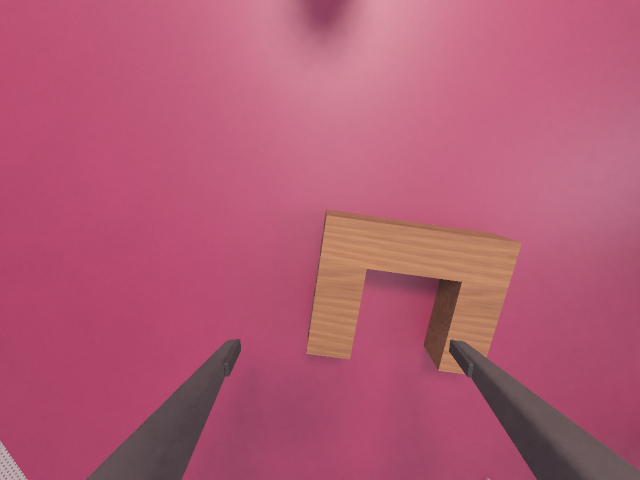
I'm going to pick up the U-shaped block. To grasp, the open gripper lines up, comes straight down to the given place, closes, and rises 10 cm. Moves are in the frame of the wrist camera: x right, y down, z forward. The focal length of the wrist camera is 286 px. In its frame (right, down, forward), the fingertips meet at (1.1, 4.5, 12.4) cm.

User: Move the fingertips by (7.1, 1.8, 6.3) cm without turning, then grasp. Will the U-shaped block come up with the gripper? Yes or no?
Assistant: Yes
